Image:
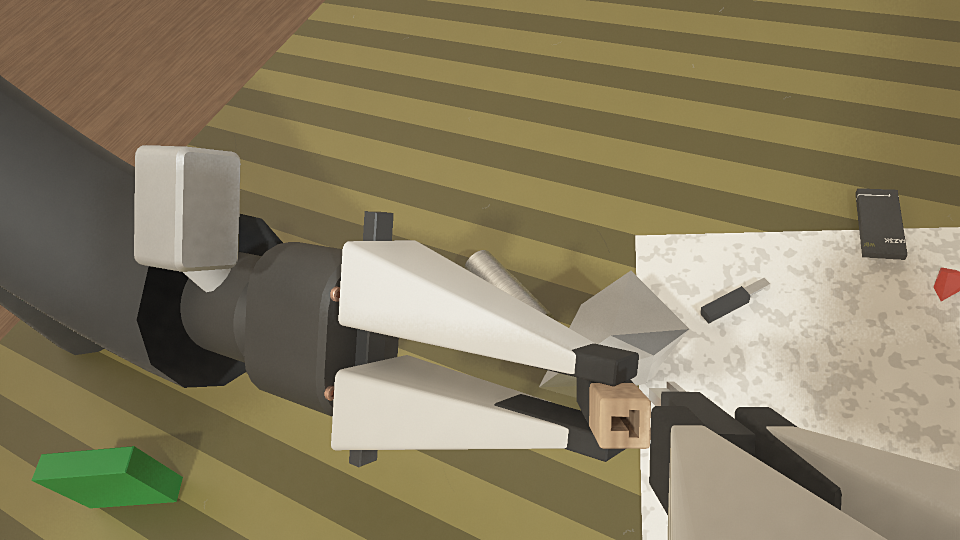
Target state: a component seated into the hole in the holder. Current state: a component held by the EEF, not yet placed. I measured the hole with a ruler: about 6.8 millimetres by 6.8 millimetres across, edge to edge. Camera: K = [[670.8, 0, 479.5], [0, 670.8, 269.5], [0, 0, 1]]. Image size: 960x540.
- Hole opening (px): [625, 424]
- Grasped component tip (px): [660, 393]
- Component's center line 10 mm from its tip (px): [672, 404]
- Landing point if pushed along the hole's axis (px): [658, 391]
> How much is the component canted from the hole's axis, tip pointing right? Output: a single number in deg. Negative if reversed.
0
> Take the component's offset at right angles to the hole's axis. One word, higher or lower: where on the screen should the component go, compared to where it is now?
lower
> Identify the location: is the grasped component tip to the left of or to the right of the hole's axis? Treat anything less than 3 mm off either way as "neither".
Right
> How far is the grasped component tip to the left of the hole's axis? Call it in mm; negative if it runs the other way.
-8
